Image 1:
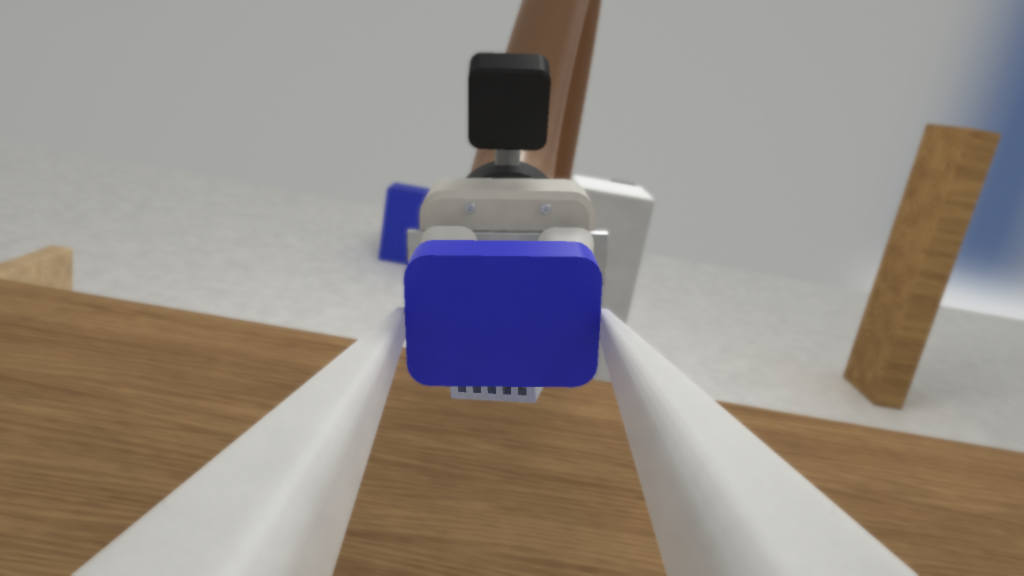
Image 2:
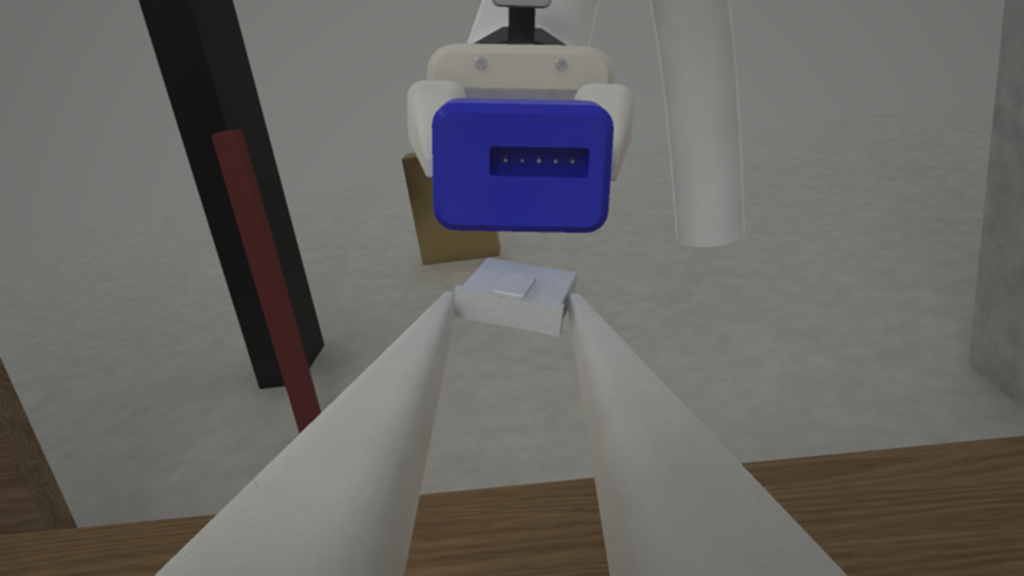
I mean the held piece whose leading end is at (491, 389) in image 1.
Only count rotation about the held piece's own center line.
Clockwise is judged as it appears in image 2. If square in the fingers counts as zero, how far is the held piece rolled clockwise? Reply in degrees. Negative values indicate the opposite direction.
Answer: 3.6
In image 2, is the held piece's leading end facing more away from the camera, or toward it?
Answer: Away
